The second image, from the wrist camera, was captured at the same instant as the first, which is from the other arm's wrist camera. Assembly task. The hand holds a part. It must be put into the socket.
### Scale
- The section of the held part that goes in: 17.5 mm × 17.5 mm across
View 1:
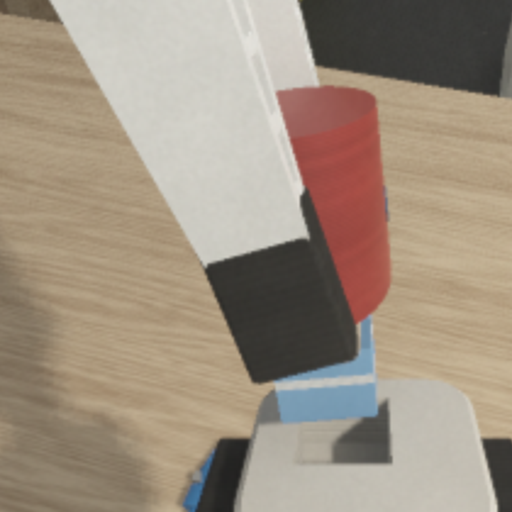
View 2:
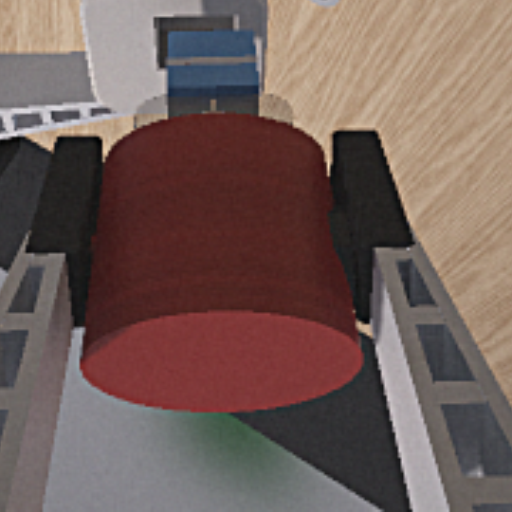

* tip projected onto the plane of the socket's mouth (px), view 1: (332, 416)
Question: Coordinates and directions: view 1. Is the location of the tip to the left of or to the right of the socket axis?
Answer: left
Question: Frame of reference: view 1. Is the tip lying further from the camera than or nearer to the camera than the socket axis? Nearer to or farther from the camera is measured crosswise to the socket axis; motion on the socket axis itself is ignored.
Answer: further
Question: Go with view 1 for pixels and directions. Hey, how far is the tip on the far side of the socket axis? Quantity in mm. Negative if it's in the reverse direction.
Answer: 3.5
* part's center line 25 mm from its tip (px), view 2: (215, 166)
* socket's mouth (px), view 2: (196, 43)
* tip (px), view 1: (332, 389)
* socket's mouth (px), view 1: (344, 428)
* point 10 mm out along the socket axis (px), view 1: (343, 385)
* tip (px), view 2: (211, 59)
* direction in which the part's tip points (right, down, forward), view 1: [0.09, 0.95, 0.31]
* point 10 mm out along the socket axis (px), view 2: (196, 82)
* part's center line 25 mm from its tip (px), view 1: (317, 275)
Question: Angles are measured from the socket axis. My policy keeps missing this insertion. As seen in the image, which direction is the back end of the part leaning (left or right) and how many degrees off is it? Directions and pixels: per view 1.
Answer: Left, 5 degrees
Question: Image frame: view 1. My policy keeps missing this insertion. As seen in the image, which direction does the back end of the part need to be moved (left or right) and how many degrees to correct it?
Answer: Right, 5 degrees
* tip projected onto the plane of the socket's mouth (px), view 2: (211, 36)
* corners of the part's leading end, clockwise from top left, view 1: (294, 367), (373, 360), (375, 416), (284, 423)
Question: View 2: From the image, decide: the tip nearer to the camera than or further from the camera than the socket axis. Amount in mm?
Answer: 2.4 mm nearer
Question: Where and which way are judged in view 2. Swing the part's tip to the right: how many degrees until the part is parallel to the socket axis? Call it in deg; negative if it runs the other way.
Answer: 0
